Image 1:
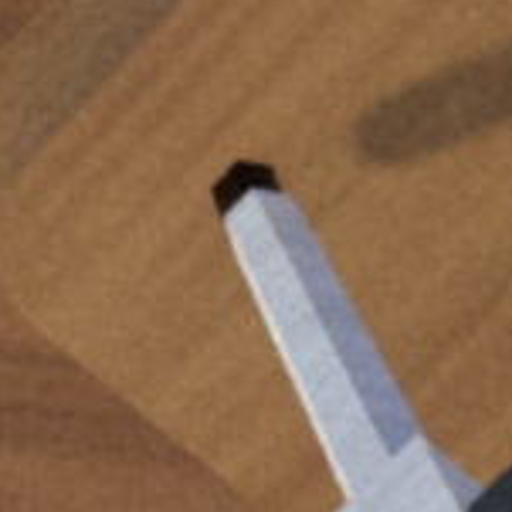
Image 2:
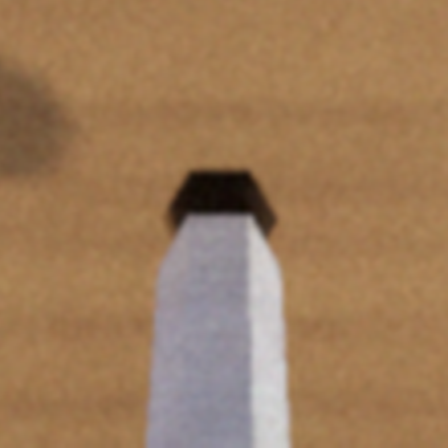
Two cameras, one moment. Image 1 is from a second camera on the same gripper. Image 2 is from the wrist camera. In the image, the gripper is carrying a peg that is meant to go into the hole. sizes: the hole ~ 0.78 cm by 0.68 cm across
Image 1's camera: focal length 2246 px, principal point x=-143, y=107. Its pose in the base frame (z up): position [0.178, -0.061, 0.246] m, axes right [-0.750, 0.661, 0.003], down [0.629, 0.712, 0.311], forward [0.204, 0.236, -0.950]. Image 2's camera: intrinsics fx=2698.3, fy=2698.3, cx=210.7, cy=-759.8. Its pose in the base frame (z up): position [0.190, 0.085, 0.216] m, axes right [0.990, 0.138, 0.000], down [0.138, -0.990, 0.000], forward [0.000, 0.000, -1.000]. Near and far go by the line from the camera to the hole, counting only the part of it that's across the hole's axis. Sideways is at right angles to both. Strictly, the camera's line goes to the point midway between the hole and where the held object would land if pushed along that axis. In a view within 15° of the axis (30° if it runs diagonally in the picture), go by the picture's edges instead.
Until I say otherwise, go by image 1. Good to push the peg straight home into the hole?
Yes. It's lined up and straight, so guide it straight in.
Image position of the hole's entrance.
x=248, y=194
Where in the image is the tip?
x=263, y=222
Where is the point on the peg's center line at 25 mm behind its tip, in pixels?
x=315, y=328
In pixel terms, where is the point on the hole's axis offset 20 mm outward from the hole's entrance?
x=286, y=272
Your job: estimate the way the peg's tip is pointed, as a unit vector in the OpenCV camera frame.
[-0.01, -0.31, 0.95]
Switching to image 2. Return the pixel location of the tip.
x=219, y=266
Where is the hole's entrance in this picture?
x=219, y=219
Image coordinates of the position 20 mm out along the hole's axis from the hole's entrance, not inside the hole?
x=220, y=344
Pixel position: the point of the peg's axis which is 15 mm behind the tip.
x=218, y=366
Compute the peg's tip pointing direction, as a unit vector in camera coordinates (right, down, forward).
[0.01, 0.00, 1.00]
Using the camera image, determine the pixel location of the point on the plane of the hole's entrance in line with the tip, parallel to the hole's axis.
x=218, y=220
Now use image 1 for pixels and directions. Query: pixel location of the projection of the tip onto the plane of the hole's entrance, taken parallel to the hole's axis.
x=248, y=193
